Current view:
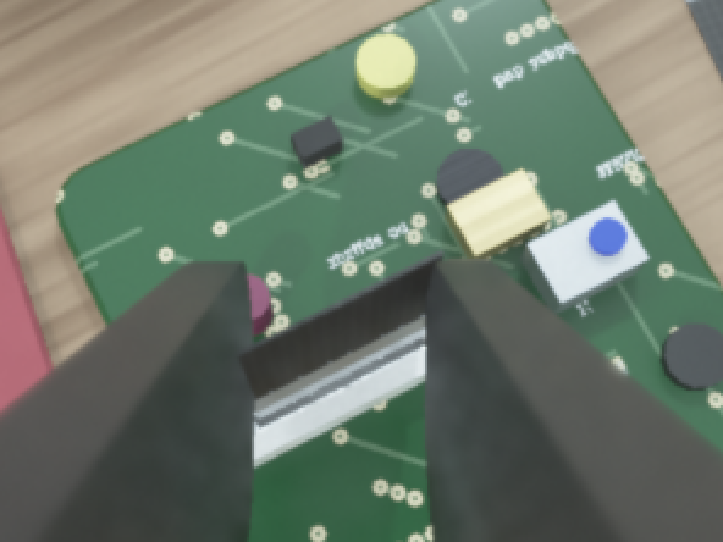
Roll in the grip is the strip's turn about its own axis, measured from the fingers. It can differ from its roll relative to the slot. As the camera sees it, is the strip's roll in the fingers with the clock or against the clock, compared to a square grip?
against the clock
